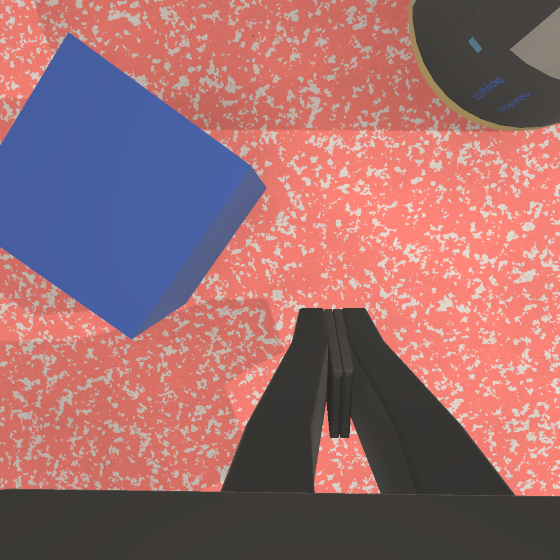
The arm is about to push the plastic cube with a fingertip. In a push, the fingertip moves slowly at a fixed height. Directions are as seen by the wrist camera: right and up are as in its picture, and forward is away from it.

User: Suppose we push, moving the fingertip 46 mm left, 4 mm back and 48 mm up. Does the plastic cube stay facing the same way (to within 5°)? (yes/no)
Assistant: no
